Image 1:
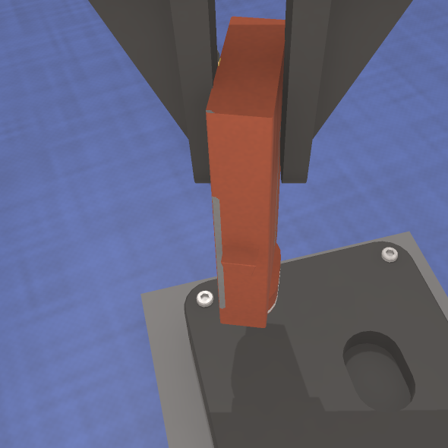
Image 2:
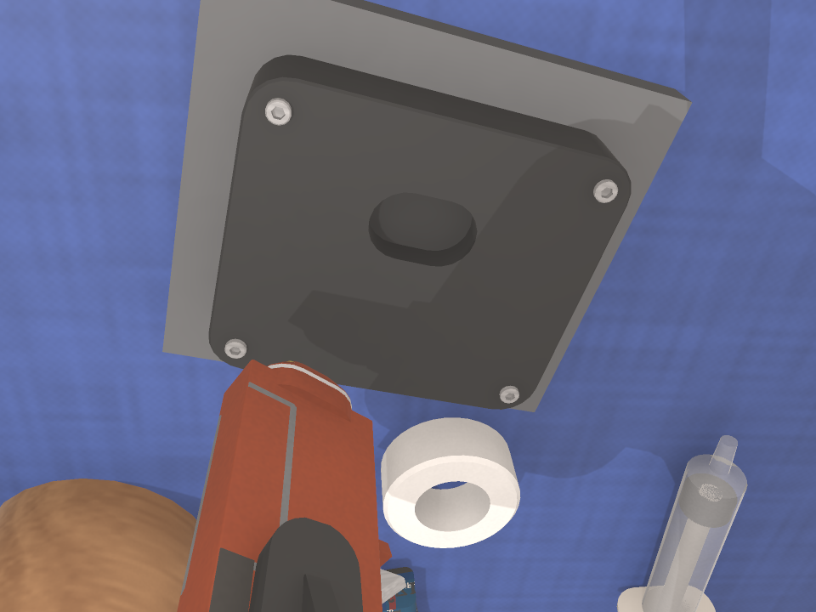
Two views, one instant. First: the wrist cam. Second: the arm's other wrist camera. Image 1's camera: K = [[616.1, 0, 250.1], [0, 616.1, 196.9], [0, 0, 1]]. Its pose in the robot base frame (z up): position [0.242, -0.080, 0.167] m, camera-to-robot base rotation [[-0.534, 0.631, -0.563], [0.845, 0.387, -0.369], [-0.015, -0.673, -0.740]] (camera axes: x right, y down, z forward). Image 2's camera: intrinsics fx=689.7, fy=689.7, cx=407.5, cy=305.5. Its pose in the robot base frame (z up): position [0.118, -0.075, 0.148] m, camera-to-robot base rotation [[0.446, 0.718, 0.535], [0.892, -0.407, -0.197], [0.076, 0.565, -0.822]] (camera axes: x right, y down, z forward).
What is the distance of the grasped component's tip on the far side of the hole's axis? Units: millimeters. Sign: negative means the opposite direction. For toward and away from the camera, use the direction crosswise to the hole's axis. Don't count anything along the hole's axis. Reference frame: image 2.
19.3
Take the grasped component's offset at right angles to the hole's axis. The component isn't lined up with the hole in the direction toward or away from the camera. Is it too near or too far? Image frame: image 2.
Too far
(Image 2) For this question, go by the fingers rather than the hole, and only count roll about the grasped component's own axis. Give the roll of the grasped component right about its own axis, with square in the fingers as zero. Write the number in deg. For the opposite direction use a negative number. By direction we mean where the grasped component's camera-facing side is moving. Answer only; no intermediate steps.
7
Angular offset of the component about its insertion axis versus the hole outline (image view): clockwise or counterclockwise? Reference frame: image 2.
clockwise
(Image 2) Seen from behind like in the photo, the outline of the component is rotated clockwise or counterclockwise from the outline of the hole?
clockwise
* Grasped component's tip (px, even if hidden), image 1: (250, 291)
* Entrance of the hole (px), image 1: (378, 369)
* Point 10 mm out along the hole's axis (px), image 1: (385, 347)
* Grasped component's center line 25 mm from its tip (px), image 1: (250, 213)
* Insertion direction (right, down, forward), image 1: [0.01, 0.67, 0.74]
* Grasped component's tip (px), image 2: (301, 385)
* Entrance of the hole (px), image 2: (423, 230)
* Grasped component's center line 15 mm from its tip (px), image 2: (297, 449)
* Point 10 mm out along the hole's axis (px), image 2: (428, 259)
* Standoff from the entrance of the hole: 17.6 mm
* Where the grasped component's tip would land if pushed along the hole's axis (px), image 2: (306, 324)
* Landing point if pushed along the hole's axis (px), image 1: (251, 334)
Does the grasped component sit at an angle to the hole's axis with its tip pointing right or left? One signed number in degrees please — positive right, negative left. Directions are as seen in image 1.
-1
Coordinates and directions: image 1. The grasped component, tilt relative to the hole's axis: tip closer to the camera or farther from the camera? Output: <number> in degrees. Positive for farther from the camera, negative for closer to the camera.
0
